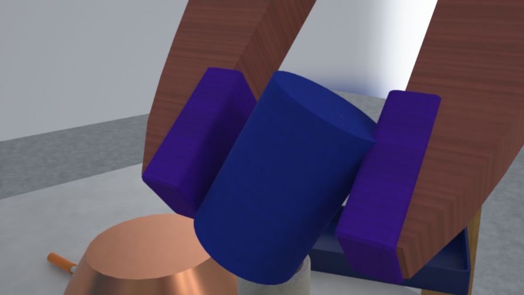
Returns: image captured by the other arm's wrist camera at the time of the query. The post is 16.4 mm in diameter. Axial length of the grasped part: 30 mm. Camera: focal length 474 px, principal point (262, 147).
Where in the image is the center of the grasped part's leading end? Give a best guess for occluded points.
(245, 242)

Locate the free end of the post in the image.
(273, 260)

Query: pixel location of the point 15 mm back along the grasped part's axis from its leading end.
(285, 178)

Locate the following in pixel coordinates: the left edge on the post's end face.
(236, 261)

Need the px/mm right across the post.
4.5

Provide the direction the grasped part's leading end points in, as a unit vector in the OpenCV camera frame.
[-0.47, 0.81, 0.36]

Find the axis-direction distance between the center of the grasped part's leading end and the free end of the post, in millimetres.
14.2

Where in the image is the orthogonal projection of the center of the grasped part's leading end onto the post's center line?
(271, 204)

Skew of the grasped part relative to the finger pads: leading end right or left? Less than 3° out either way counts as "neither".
Left

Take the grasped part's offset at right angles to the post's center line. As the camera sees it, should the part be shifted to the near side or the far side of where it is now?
the far side

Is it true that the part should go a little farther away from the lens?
Yes

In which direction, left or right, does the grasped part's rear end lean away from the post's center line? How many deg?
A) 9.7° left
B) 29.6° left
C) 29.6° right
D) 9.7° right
C

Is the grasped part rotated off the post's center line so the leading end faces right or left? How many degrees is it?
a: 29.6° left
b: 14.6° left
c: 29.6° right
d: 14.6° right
a
